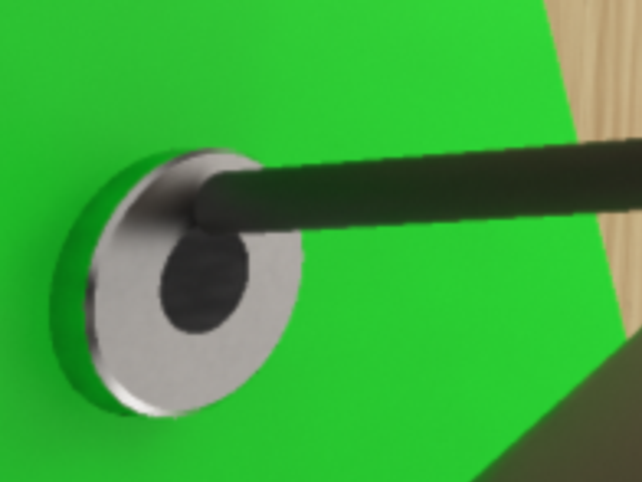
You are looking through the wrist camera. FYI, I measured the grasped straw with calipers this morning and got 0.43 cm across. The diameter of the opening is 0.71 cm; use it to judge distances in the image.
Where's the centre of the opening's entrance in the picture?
(205, 277)
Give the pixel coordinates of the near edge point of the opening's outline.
(160, 280)
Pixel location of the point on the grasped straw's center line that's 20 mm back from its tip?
(446, 187)
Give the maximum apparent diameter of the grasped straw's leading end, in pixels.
67
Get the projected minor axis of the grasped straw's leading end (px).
50
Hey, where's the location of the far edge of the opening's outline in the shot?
(249, 275)
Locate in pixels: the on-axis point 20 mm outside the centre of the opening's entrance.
(430, 274)
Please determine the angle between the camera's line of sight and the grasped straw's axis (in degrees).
41.0
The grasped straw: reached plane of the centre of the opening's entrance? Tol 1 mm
Yes
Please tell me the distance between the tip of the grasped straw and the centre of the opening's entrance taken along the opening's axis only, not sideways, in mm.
0.2
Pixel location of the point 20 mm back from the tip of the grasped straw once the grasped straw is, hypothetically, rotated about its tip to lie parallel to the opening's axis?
(442, 194)
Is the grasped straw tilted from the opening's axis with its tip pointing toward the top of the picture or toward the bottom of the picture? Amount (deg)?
1.1° down
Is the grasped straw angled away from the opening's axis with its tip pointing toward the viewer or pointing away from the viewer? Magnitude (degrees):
1.0° toward
